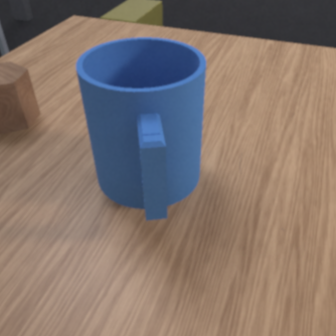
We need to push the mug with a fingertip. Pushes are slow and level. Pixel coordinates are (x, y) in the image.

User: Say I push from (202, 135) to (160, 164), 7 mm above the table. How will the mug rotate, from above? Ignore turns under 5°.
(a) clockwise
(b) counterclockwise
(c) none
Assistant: c
